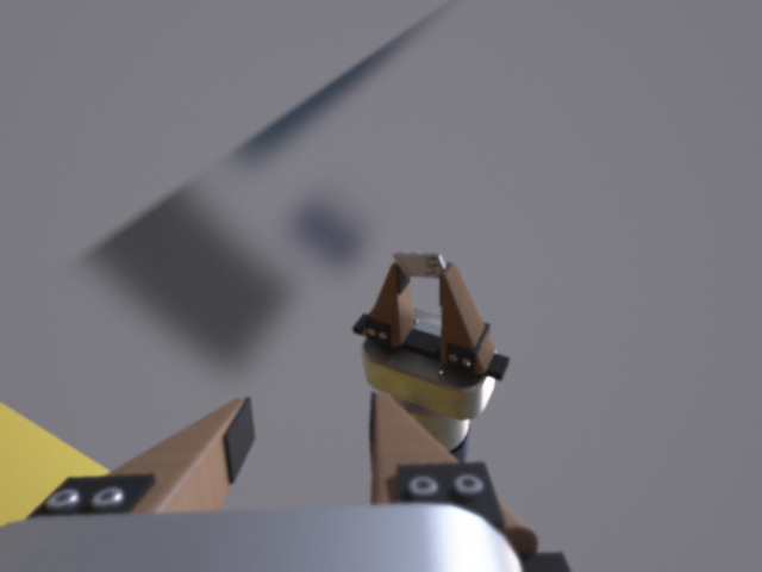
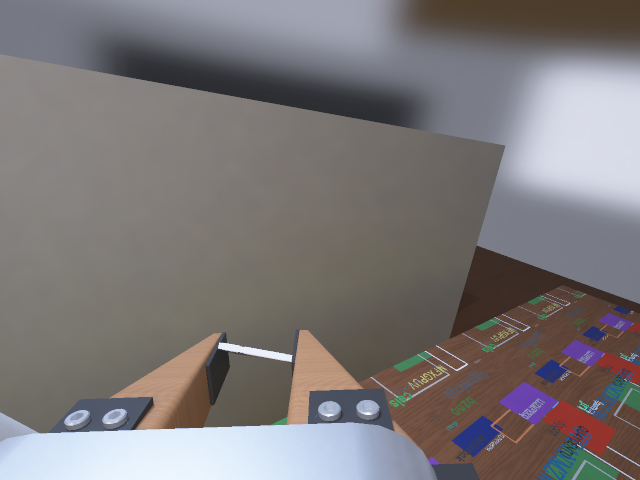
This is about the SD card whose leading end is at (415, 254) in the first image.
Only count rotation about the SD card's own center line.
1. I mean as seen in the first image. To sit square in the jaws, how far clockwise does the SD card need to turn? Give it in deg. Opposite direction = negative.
12
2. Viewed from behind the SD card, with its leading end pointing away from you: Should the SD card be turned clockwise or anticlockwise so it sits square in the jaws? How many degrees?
12 degrees anticlockwise
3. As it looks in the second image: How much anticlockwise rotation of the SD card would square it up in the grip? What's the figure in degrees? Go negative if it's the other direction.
12
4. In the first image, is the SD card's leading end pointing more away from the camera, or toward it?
Toward
